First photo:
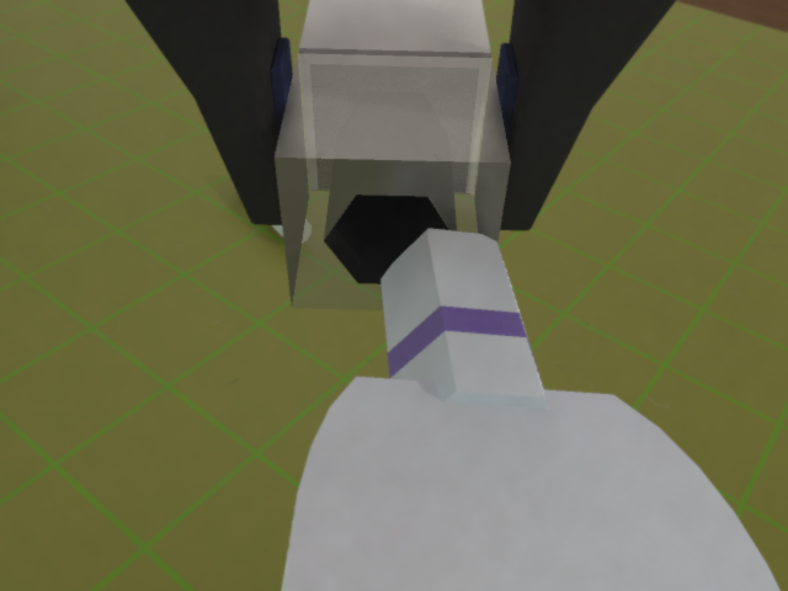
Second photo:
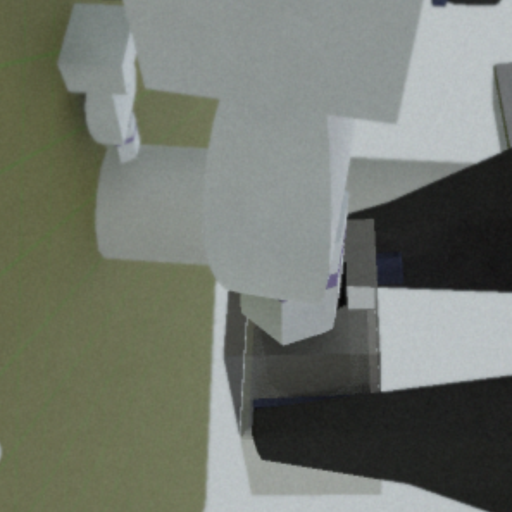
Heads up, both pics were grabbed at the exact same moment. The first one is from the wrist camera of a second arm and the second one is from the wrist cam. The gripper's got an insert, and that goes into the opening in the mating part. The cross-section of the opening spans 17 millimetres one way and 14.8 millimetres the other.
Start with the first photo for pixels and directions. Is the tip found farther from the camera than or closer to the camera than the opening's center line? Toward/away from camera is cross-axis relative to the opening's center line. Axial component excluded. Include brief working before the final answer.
The first photo: tip at (444, 268), opening at (390, 242)
The second photo: tip at (291, 308), opening at (302, 284)
Let g be the gap along the axis, d the offset away from the first photo's camera, and s the offset to the right in the first photo
s ≈ 6.7 mm
In the first photo it looks 3.1 mm out along the axis: 0.65 g + 0.76 d - 0.04 s = 3.1
In the second photo it looks -2.1 mm across the axis (right is positive): -1.0 d - 0.03 s = -2.1
Solving: g = 3.0 mm, d = 1.9 mm
=> Farther
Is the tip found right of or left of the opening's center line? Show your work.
Tip at (444, 268), opening at (390, 242)
Gap along the axis ≈ 3.0 mm
Pushed straight in, it lands at (443, 252)
Its miss has a component of 52.7 px right
Scale that way ≈ 7.85 px/mm
Offset = 52.7 / 7.85 = 6.7 mm
=> Right
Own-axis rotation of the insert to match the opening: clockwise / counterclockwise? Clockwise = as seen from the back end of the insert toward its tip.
Counterclockwise
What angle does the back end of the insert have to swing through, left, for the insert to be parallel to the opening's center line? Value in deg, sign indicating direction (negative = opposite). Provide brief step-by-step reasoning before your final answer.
Tip at (444, 268)
30 mm back along its center line: (485, 466)
If it were straight, that would be at (456, 480)
The difference has a component of 27.8 px right
At about 10.57 px/mm, that's 27.8 / 10.57 = 2.6 mm
Its back end leans asin(2.6 / 30) = 5° that way, so its tip points left
=> 5
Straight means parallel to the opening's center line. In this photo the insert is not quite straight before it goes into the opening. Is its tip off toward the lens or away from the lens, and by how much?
Away from the lens, 4°
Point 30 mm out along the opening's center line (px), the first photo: (386, 443)
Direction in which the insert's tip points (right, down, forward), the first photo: [-0.07, -0.65, 0.76]
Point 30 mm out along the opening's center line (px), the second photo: (290, 161)
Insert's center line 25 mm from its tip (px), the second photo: (293, 218)
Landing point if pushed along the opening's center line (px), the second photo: (292, 318)
